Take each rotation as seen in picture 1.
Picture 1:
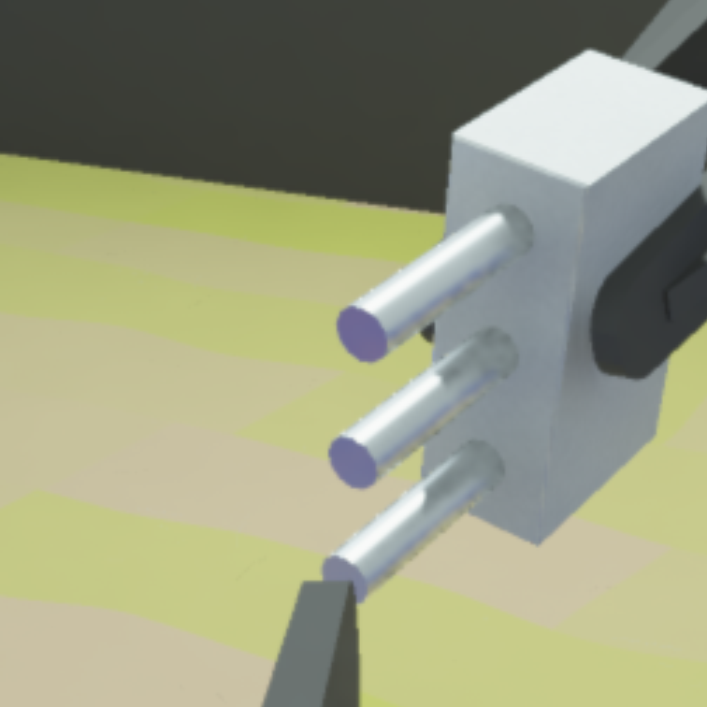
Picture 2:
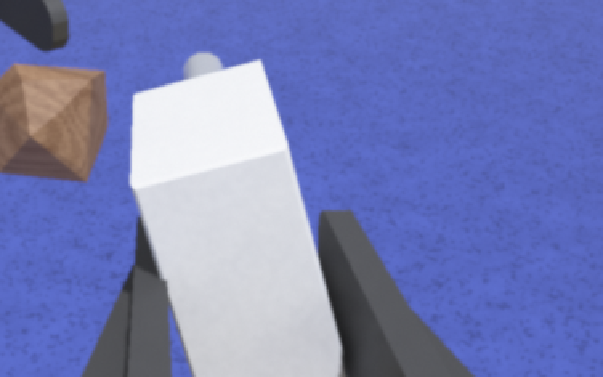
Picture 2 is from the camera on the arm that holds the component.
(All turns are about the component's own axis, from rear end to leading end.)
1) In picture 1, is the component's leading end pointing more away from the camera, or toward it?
toward
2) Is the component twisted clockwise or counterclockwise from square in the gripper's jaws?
clockwise
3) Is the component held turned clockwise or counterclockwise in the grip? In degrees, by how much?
clockwise, 14 degrees
